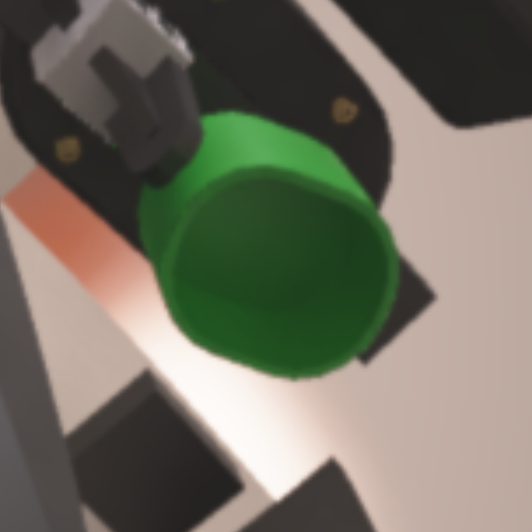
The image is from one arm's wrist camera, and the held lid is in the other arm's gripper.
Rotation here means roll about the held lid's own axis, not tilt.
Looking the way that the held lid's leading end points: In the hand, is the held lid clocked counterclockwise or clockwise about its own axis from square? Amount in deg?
Clockwise, 22.7°

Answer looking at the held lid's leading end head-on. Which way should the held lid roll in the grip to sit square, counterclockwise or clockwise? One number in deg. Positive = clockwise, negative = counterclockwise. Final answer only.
22.7
